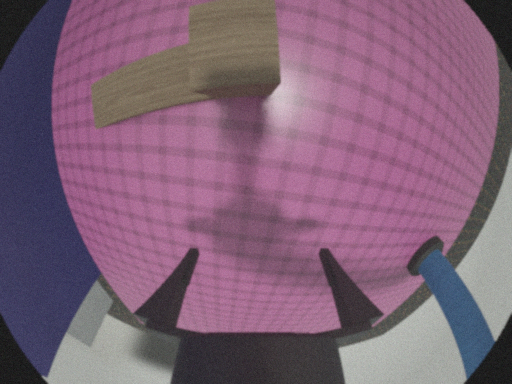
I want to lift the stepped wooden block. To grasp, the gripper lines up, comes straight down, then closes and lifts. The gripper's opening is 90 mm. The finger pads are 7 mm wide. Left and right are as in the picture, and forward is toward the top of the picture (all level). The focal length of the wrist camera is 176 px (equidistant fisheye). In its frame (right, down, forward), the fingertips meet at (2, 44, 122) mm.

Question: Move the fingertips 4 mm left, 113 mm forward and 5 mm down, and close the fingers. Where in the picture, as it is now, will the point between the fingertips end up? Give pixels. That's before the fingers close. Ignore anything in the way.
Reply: (253, 75)

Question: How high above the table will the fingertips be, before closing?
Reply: 47 mm

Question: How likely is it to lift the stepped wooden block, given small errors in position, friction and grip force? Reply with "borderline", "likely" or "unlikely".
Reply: likely
